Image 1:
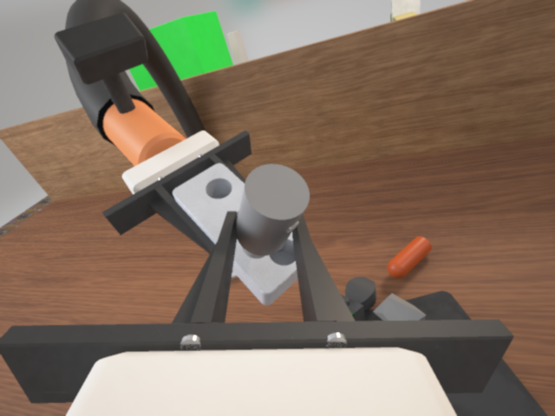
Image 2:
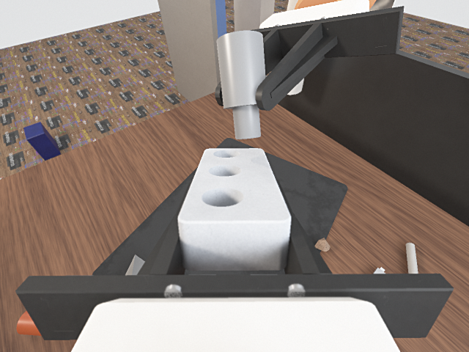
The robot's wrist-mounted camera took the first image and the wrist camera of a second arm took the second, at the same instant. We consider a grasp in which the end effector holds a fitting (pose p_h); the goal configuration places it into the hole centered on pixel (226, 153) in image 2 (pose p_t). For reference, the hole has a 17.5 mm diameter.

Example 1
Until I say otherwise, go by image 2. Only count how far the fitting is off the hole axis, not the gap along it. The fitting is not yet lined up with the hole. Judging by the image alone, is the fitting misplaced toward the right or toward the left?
Toward the right
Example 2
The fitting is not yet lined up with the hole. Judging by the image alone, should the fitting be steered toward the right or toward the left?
Toward the left
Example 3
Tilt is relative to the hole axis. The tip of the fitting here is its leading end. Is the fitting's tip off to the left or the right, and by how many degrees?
The right, 6°
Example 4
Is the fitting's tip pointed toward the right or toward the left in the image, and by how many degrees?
Toward the right, 6°
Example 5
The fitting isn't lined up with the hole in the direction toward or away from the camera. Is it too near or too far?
Too near
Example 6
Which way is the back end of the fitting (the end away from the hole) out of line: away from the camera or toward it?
Away from the camera
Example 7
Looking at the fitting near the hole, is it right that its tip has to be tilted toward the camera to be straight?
No
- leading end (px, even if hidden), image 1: [255, 245]
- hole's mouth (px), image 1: [283, 251]
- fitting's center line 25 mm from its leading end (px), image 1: [264, 224]
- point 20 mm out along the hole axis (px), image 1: [285, 234]
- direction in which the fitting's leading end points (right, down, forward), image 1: [-0.22, 0.50, 0.84]
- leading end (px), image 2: [248, 137]
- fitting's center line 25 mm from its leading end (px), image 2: [244, 94]
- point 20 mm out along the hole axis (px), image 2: [226, 122]
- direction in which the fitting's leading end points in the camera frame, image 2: [0.10, 0.97, 0.22]
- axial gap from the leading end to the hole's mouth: 12.4 mm
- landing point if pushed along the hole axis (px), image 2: [247, 157]
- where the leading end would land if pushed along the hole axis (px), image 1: [256, 255]
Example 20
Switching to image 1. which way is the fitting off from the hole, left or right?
left
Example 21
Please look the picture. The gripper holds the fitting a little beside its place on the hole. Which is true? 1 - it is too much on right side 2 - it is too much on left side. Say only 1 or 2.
2
